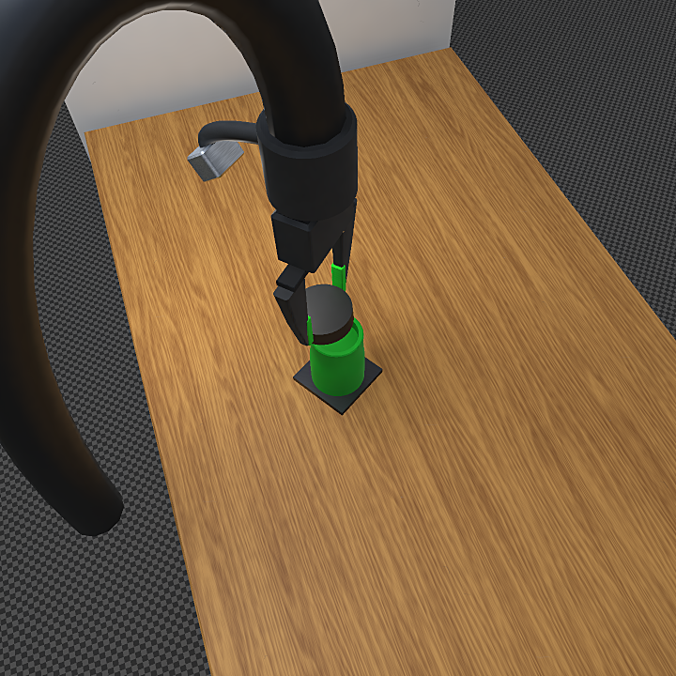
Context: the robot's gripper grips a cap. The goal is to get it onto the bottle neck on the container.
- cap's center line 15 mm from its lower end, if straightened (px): [322, 309]
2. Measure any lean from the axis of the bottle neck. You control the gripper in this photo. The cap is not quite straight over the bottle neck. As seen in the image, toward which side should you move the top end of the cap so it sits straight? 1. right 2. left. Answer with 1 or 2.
1
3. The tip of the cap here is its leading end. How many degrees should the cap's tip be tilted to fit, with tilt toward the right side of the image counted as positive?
-4°
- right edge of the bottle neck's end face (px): [362, 332]
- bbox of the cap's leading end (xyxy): [293, 295, 353, 345]
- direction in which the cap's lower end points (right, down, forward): [0.07, 0.54, 0.84]
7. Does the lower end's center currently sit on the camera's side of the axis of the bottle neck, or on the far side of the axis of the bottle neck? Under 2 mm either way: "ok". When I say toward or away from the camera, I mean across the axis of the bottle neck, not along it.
camera's side
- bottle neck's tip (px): [336, 333]
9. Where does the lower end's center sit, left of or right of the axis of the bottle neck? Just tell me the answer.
left
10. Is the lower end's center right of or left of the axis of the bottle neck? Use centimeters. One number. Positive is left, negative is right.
1.16
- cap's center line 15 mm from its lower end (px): [321, 309]
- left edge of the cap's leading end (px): [293, 322]
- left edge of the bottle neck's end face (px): [310, 334]
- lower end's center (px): [323, 319]
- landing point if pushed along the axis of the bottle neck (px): [324, 337]
